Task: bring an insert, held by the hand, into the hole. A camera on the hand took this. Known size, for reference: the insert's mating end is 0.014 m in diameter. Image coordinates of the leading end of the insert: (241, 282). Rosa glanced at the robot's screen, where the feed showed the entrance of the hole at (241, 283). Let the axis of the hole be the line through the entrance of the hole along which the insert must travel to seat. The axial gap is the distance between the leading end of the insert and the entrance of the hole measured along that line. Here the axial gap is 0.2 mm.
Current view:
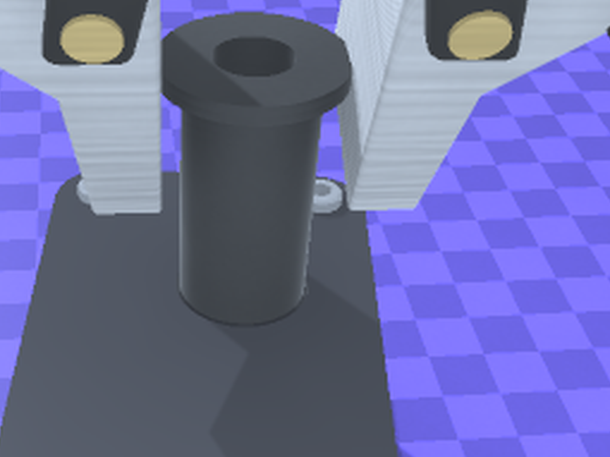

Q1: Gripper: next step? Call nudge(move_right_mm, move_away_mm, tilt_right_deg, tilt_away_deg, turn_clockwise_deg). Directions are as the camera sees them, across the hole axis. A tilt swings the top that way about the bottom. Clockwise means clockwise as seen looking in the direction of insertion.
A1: nudge(0.0, 0.0, 0, 0, 0)
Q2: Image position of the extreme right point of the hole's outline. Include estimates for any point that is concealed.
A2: (307, 287)
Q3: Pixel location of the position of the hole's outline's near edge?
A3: (239, 326)
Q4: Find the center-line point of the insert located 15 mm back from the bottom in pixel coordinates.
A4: (248, 169)
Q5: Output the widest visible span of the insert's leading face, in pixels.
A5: 124
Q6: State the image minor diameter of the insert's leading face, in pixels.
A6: 78
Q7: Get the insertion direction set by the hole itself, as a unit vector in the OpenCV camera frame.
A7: [0.00, 0.74, 0.68]
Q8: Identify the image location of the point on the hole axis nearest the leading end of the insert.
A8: (241, 282)
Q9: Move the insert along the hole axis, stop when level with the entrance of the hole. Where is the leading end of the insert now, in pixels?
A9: (241, 283)
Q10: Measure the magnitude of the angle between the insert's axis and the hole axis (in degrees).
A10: 0
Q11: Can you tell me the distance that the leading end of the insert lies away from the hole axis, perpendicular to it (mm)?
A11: 0.0
